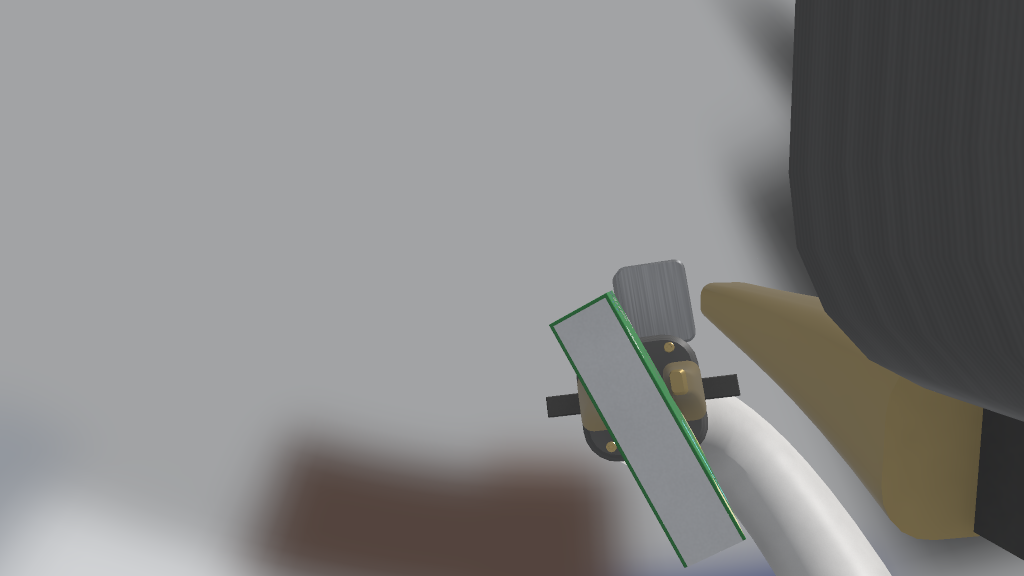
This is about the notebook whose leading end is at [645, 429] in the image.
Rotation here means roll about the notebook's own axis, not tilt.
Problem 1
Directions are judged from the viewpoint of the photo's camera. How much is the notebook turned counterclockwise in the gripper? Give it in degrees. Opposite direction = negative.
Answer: 21
